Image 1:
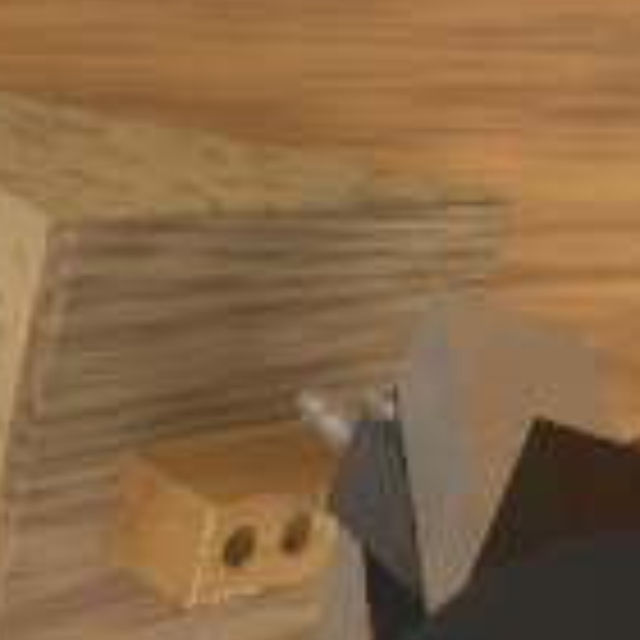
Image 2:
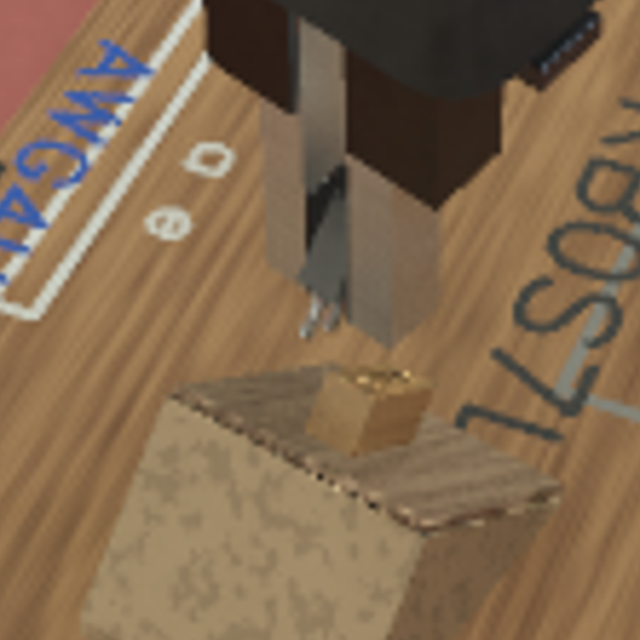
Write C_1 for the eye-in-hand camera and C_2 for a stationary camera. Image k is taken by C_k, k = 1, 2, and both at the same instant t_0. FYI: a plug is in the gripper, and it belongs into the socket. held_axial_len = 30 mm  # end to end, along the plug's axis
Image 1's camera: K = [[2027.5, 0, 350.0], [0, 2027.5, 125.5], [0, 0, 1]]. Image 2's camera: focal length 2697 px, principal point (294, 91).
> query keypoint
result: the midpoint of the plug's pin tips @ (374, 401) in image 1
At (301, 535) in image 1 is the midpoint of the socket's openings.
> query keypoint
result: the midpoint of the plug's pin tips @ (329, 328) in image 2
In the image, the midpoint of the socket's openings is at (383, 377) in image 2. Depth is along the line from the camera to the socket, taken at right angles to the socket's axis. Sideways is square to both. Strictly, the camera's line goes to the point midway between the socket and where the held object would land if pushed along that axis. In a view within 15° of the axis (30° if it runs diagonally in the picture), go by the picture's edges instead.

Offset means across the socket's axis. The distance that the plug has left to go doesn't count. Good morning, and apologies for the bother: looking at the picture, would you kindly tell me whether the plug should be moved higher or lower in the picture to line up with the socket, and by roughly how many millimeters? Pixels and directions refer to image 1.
Lower, by 14.5 mm

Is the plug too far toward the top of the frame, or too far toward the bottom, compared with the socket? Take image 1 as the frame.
Too far toward the top

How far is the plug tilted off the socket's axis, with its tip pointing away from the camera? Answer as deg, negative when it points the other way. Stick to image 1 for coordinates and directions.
5

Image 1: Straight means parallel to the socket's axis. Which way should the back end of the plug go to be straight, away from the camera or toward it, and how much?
Away from the camera, 5 degrees.

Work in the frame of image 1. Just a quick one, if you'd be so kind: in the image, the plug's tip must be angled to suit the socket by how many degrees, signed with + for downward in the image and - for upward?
+10°

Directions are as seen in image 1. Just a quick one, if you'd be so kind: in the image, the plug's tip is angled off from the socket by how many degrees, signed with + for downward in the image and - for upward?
-10°

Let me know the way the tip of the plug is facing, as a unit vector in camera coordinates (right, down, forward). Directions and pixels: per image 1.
[-0.57, -0.41, 0.71]

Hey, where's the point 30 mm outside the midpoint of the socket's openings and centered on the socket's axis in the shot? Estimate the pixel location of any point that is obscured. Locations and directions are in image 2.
(441, 234)

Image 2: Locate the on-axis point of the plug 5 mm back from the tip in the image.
(339, 307)

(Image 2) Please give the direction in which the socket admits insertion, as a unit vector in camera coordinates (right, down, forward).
[-0.36, 0.92, 0.16]

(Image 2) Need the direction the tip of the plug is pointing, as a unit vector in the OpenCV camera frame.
[-0.37, 0.87, 0.34]

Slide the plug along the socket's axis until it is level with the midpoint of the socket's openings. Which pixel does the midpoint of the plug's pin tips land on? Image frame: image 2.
(323, 343)

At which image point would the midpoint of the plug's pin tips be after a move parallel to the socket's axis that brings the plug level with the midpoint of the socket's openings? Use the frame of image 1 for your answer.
(351, 389)

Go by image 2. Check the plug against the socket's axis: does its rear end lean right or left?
Right

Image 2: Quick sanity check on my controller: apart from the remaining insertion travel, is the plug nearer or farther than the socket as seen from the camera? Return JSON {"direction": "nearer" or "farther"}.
{"direction": "farther"}

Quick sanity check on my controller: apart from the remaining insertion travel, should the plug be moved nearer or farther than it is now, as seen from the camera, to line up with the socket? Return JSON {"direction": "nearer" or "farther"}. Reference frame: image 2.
{"direction": "nearer"}
